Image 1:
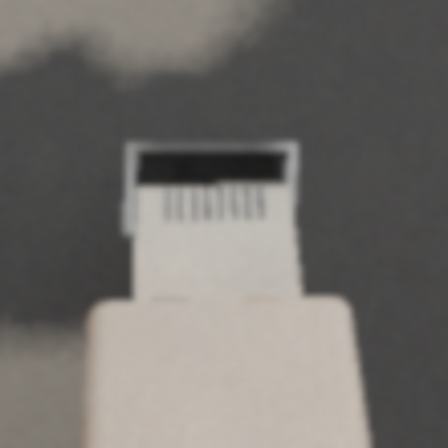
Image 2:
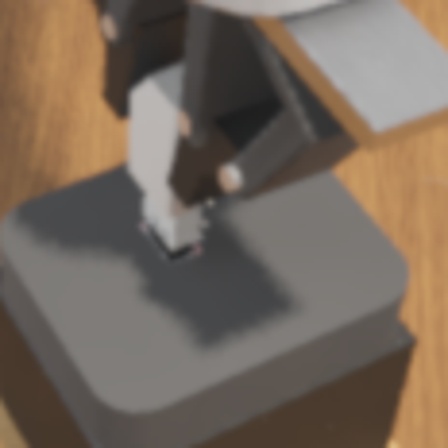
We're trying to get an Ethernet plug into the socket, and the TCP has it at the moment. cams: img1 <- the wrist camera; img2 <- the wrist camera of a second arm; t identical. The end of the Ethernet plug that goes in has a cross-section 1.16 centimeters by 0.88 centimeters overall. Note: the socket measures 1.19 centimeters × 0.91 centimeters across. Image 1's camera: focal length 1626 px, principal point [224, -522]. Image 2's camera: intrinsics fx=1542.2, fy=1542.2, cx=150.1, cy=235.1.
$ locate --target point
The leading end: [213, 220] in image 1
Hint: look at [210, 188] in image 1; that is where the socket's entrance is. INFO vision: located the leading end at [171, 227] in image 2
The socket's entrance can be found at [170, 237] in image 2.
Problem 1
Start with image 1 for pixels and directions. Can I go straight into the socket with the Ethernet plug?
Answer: Not yet. Turn the Ethernet plug 2 degrees clockwise, as seen from its rear end. Then push it straight in.

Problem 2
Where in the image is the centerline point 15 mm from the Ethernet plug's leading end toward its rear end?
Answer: [219, 377]

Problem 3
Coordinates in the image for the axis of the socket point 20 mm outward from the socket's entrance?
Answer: [225, 393]

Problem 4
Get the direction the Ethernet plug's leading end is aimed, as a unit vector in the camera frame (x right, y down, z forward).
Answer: [-0.03, -0.26, 0.96]

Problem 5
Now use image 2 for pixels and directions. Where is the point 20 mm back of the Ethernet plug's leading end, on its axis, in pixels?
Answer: [175, 167]

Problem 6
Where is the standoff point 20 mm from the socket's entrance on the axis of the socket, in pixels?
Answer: [174, 177]

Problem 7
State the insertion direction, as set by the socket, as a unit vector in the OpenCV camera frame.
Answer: [-0.03, 0.64, 0.77]

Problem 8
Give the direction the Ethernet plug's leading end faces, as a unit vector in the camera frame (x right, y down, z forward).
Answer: [-0.04, 0.63, 0.78]

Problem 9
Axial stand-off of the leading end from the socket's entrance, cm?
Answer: 0.36 cm

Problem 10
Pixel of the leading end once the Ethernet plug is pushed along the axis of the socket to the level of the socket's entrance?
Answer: [170, 237]

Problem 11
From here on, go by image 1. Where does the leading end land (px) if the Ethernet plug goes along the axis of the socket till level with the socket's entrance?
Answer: [210, 188]
